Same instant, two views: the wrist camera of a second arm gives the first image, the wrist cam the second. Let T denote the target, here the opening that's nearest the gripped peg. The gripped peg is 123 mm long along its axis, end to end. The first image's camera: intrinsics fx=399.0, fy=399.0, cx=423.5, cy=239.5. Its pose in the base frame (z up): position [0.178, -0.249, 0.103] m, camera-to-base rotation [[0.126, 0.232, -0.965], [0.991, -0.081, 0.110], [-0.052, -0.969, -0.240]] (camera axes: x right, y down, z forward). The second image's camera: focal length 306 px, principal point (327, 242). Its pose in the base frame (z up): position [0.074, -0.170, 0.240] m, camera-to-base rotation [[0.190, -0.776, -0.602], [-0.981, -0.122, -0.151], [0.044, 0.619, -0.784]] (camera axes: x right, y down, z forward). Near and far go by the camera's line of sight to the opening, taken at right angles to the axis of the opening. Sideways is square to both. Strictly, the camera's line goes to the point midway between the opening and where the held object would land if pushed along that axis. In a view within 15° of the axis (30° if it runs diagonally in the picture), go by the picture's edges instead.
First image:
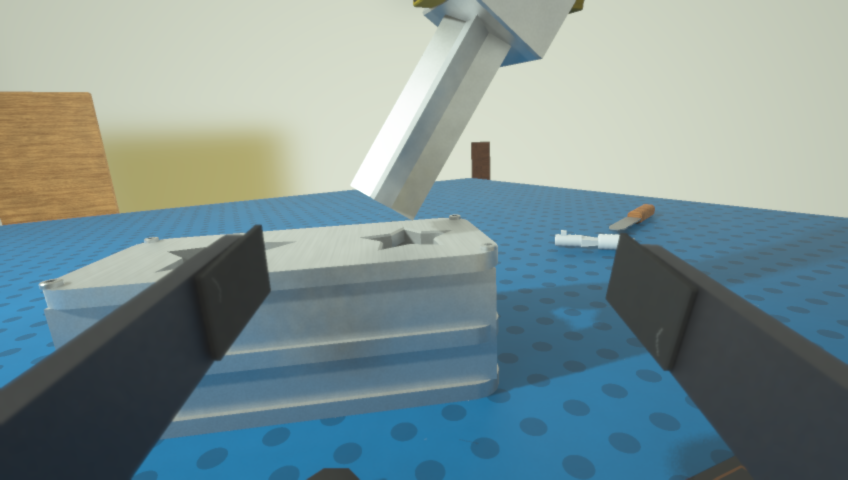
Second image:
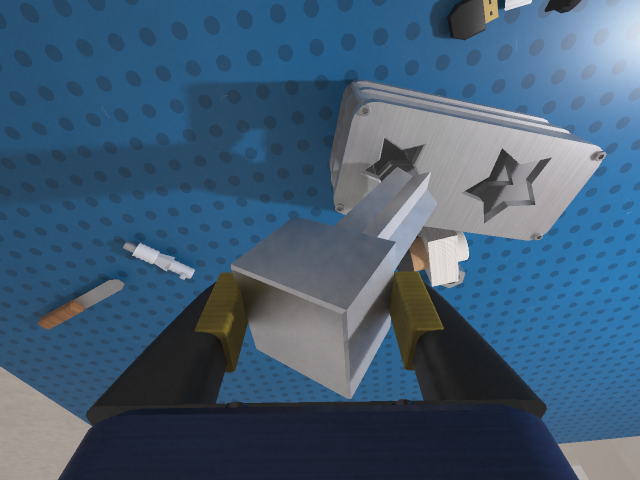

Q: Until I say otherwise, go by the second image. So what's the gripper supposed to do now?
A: Swing the gripped peg's tail end 27.3° to the right and 20.9° away from the viewer, pivoting on its leading end. Twist it 16.1° clockwise, as seen from its tail end. Move the gripped peg 2.5 mm to the left and 10.7 mm toward the viewer. Then slide it straight in.
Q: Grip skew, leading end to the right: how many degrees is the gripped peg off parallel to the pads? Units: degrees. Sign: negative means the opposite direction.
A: 32.5
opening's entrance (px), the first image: (407, 237)
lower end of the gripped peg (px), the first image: (384, 204)
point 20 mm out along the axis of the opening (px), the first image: (404, 193)
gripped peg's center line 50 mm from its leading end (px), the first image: (438, 107)
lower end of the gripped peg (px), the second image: (411, 190)
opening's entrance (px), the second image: (395, 168)
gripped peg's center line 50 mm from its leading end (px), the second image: (378, 230)
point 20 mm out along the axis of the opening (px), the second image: (402, 183)
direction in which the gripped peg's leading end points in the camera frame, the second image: [0.52, -0.51, 0.69]
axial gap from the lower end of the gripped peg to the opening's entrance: 14.9 mm
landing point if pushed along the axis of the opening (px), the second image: (405, 179)
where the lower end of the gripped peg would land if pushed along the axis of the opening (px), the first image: (386, 235)
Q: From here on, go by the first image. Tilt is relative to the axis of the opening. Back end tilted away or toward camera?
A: away
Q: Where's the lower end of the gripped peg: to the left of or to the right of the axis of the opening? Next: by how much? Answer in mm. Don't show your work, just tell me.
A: left, 9.4 mm
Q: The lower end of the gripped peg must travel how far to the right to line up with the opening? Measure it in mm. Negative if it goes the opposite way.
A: 9.4
